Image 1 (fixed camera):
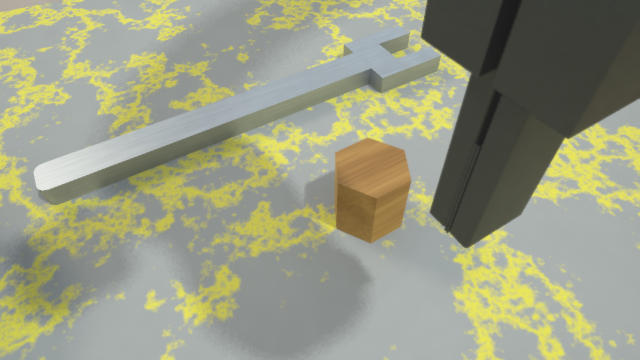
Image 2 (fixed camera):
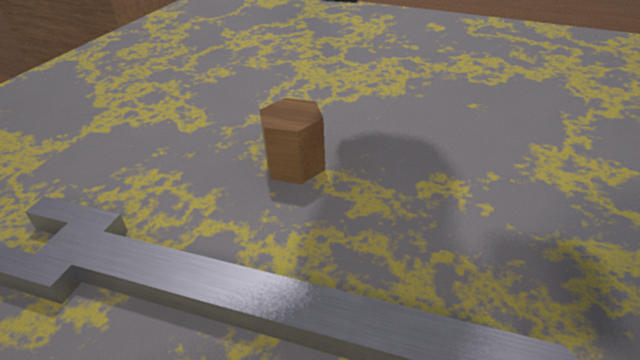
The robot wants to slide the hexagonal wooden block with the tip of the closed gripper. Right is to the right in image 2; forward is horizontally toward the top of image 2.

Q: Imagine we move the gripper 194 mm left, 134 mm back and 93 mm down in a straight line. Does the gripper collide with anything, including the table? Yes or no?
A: Yes
